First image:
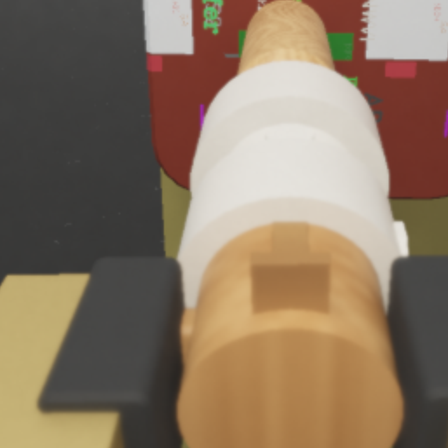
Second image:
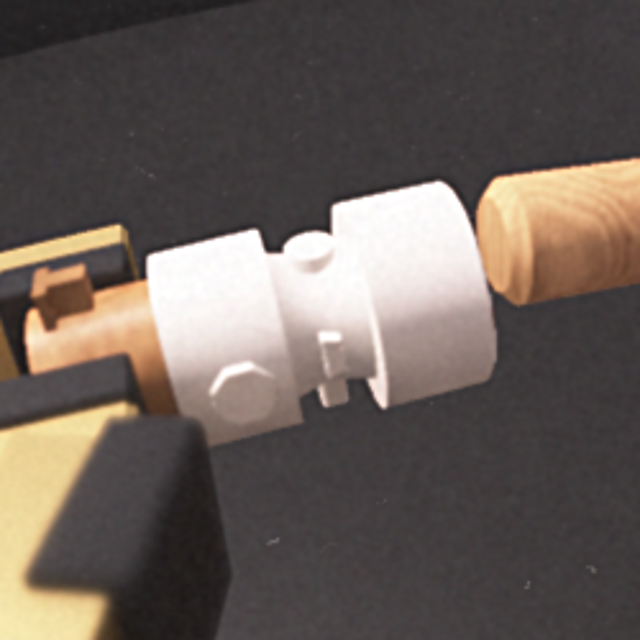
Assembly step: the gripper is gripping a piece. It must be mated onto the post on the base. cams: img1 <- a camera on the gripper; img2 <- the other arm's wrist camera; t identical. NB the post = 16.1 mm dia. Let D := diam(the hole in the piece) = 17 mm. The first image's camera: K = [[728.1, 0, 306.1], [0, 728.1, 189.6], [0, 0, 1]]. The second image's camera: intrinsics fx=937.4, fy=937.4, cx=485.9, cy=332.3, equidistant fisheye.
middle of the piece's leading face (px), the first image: [289, 144]
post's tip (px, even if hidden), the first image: [287, 106]
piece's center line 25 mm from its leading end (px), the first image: [290, 237]
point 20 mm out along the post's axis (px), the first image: [287, 156]
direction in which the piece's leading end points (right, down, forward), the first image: [-0.02, -0.48, 0.88]
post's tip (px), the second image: [493, 244]
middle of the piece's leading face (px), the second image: [461, 282]
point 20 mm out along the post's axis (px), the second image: [335, 271]
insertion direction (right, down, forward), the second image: [0.94, -0.18, 0.29]
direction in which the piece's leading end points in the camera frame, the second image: [0.94, -0.24, 0.24]
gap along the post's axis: 4.4 mm
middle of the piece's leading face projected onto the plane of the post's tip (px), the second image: [493, 276]
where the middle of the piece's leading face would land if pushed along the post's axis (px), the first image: [289, 134]
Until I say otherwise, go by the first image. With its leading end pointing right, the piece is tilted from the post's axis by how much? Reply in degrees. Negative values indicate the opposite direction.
0
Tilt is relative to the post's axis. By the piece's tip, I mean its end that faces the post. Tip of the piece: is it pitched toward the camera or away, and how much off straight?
Toward, 4°
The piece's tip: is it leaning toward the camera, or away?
toward
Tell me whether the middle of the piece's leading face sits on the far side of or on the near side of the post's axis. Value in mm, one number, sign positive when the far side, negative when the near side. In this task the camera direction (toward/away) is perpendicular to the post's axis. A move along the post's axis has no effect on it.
4.4
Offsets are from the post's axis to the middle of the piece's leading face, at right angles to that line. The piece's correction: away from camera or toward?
Toward the camera.
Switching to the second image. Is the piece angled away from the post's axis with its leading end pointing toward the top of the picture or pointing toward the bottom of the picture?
up
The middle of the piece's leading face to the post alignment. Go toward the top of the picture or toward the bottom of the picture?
up
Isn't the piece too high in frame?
No
